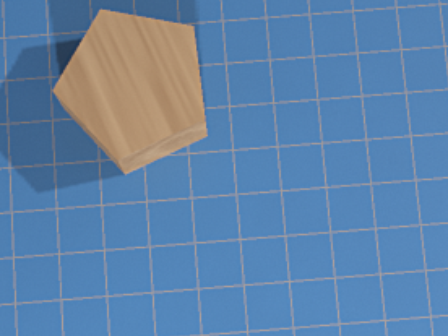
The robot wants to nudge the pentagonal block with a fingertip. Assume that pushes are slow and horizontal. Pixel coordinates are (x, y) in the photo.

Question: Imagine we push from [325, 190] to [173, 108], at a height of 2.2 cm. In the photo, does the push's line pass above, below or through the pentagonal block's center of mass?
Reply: Through it

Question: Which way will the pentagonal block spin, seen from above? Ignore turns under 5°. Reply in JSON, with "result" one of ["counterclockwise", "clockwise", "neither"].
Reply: {"result": "neither"}
